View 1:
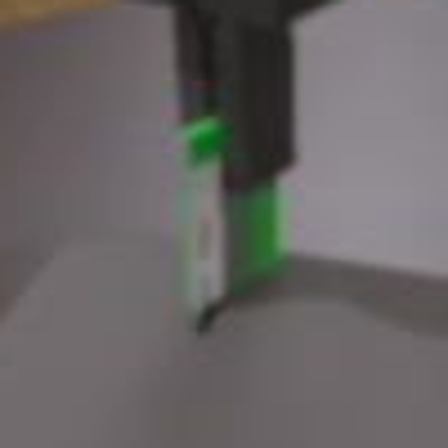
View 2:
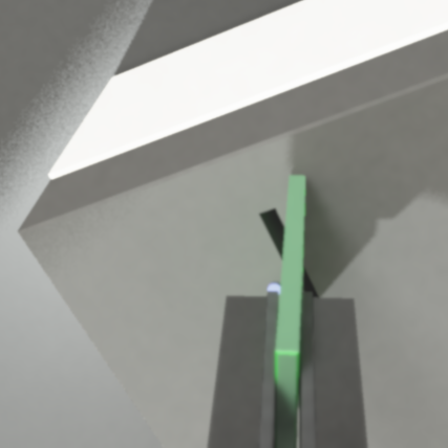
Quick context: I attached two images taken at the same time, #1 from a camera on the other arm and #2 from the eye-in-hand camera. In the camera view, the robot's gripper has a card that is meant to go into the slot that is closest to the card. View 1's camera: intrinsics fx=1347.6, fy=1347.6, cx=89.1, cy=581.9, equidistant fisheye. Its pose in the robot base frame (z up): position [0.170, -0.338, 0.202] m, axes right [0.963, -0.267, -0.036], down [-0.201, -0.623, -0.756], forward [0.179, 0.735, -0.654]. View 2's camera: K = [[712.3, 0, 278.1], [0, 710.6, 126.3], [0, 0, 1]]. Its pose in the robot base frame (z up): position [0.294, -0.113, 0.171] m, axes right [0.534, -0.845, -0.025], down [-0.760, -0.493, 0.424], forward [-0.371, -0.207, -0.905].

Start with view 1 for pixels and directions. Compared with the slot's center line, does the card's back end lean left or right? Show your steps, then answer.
Leading end at [232, 285]
10 mm back along its center line: [232, 233]
If it were straight, that would be at [234, 234]
The difference has a component of 1.7 px left
At about 5.88 px/mm, that's 1.7 / 5.88 = 0.3 mm
Its back end leans asin(0.3 / 10) = 2° that way, so its leading end points right
Final answer: Left
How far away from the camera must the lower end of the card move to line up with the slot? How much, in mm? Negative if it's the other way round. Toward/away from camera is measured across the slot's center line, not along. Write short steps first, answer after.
View 1: leading end at [232, 285], slot at [218, 299]
View 2: leading end at [295, 250], slot at [301, 279]
Let g be the gap along the axis, d the offset away from view 1's camera, and s the offset to the right in view 1
s ≈ 2.4 mm
In view 1 it looks 2.5 mm out along the axis: 0.88 g + 0.48 d = 2.5
In view 2 it looks -3.8 mm out along the axis: 0.6 g - 0.65 d - 0.47 s = -3.8
Solving: g = 0.4 mm, d = 4.5 mm
Final answer: -4.5
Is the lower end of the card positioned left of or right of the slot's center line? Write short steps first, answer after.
Leading end at [232, 285], slot at [218, 299]
Gap along the axis ≈ 0.3 mm
Pushed straight in, it lands at [232, 286]
Its miss has a component of 13.9 px right
Scale that way ≈ 5.79 px/mm
Offset = 13.9 / 5.79 = 2.4 mm
Final answer: Right
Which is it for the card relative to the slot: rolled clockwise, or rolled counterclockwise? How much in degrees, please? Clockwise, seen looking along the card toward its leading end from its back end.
Clockwise, 23 deg
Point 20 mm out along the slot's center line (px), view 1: [220, 193]
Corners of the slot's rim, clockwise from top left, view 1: [229, 266], [242, 268], [206, 334], [192, 332]
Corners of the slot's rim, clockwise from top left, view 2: [258, 213], [275, 207], [340, 339], [324, 344]
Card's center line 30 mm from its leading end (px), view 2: [286, 429]
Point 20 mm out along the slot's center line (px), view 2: [301, 387]
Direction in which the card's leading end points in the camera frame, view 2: [0.05, -0.43, 0.90]
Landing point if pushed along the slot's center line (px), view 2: [295, 249]
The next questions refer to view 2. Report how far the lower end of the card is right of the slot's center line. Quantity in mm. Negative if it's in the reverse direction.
-0.7
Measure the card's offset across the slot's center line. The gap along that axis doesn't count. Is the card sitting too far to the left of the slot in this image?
Yes
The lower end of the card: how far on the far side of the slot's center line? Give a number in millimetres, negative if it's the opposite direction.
-5.1
